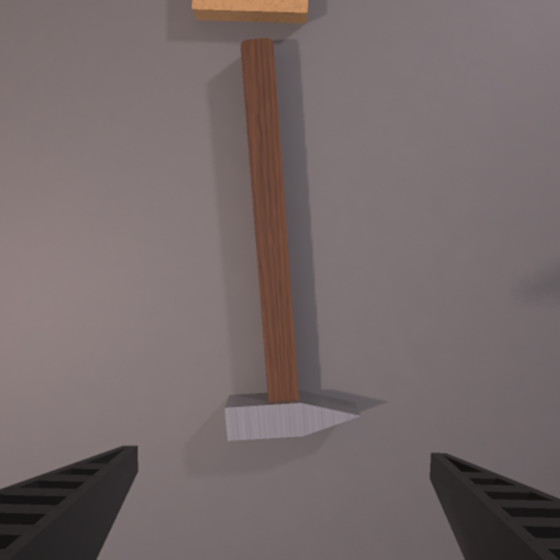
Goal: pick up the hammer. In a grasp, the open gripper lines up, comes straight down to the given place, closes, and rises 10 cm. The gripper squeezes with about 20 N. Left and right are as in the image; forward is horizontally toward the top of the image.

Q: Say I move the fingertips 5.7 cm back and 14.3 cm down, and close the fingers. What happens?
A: It slips out as the fingers close.
